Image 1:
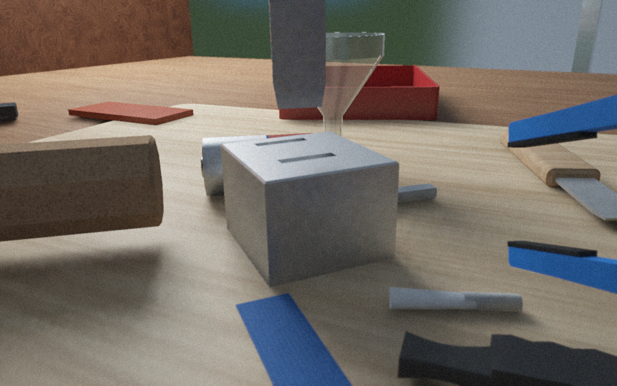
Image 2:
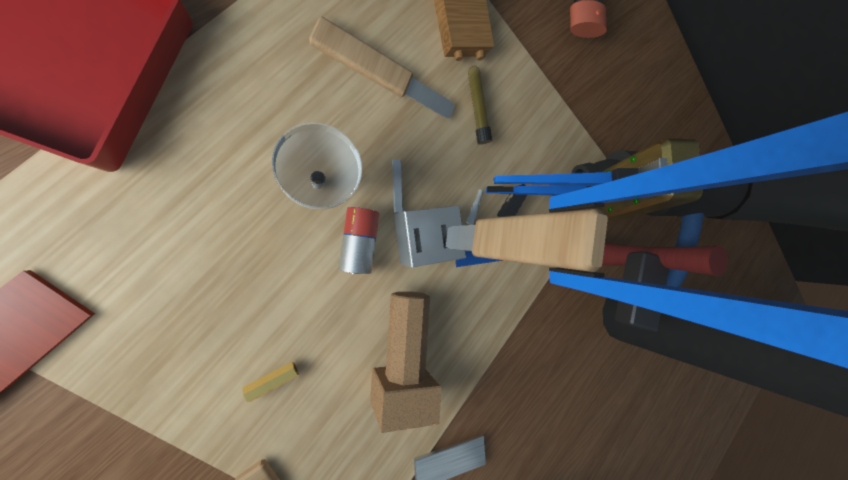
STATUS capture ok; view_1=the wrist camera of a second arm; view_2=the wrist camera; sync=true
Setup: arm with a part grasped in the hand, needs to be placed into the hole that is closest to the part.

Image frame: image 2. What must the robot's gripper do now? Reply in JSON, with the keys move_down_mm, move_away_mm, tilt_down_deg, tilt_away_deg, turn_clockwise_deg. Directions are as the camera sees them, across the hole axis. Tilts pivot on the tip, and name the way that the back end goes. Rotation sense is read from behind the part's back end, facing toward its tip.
{"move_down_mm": -0.8, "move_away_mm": 4.8, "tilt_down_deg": 0, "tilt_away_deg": -1, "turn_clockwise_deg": -16}
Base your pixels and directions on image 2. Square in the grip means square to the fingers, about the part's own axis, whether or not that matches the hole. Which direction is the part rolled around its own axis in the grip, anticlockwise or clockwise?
Clockwise
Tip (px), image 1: (299, 107)
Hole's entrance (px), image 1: (307, 157)
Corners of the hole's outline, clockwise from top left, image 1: (276, 159), (331, 152), (337, 155), (281, 163)
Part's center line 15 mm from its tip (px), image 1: (298, 59)
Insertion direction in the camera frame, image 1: [0.02, 0.94, 0.34]
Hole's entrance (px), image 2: (444, 236)
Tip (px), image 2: (447, 237)
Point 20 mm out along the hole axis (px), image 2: (455, 236)
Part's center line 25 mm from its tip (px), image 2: (463, 237)
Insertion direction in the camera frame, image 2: [-0.34, -0.01, 0.94]
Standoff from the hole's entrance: 15.3 mm
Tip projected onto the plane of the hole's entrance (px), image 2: (439, 237)
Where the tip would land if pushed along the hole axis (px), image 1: (300, 154)
